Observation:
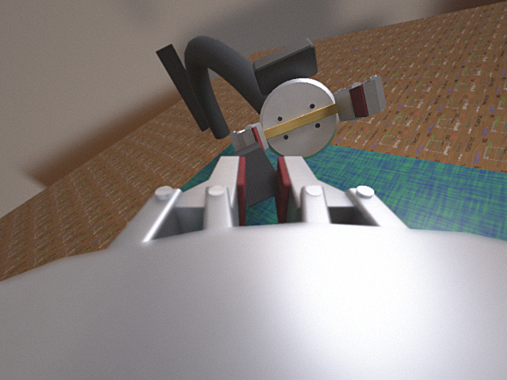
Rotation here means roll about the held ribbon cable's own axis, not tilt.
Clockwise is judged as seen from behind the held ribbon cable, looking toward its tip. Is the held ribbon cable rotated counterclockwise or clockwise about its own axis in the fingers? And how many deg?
21° counterclockwise
